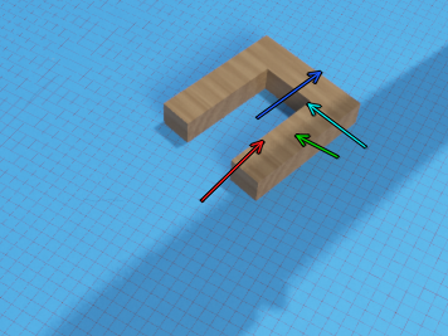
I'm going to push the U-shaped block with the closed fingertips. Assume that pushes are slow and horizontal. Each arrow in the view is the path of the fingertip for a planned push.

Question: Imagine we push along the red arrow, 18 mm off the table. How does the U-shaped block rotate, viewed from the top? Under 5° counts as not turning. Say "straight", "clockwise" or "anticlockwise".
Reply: anticlockwise
